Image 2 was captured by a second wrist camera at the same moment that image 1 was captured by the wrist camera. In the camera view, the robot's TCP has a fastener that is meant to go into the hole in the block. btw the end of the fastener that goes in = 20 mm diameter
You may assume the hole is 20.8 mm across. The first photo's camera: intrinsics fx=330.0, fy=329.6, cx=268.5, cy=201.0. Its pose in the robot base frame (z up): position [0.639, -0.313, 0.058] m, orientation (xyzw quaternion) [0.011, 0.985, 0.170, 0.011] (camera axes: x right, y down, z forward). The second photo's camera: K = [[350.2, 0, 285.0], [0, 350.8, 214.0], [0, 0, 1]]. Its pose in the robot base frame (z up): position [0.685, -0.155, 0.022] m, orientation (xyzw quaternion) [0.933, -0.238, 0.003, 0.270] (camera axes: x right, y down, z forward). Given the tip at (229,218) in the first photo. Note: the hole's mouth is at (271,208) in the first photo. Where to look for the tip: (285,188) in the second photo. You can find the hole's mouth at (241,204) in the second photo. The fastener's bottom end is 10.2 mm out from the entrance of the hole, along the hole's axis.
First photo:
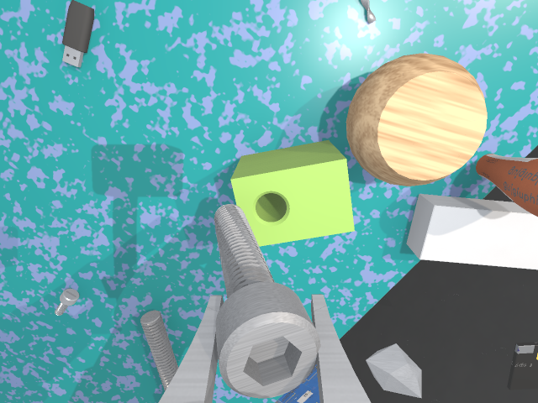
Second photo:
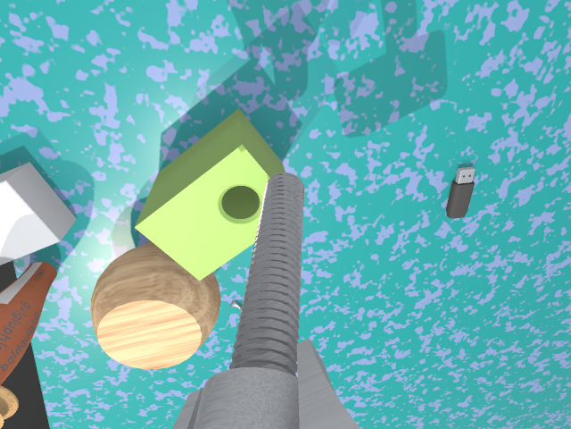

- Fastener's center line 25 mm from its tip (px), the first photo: (234,233)
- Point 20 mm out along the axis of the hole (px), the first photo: (270,220)
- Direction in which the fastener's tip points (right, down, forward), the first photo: [-0.22, -0.30, 0.93]
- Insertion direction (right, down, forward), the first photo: [0.02, -0.33, 0.94]
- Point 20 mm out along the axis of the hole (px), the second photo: (242,224)
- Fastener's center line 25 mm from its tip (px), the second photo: (281,218)
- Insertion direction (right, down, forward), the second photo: [-0.13, -0.50, 0.85]
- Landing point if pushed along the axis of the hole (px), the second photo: (282,179)
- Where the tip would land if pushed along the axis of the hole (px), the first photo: (231,212)
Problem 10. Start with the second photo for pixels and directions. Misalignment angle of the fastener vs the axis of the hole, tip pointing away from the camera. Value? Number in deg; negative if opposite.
-6.0
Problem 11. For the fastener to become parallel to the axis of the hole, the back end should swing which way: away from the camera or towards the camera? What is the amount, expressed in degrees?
6.0° towards
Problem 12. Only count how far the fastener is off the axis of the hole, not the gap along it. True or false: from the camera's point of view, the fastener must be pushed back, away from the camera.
True
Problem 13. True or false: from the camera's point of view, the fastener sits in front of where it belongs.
True
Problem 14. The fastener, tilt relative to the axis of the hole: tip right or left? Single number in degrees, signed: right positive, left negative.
12.2
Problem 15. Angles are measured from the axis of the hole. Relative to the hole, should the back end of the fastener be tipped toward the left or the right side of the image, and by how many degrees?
Toward the right side, 12.2 degrees
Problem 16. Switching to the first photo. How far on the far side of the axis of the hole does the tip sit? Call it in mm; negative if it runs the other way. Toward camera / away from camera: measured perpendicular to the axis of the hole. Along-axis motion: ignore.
7
